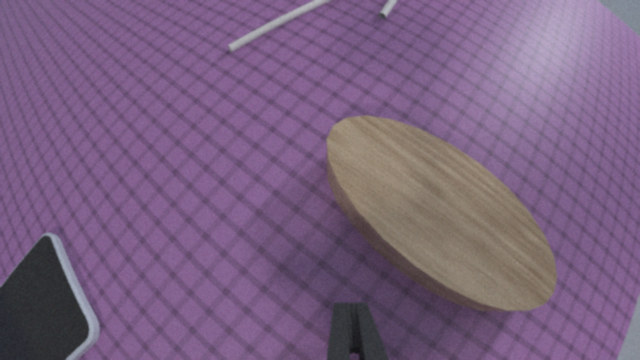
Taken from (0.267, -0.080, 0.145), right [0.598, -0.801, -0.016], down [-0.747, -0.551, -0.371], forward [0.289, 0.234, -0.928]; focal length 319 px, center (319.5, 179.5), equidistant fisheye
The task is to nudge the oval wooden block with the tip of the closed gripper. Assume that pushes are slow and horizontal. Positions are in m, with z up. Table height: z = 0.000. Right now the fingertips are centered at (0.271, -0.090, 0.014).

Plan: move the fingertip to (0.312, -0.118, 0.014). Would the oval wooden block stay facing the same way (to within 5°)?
No.

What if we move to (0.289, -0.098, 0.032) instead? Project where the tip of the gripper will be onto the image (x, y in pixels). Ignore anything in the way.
(402, 279)

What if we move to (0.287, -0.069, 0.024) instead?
(333, 242)
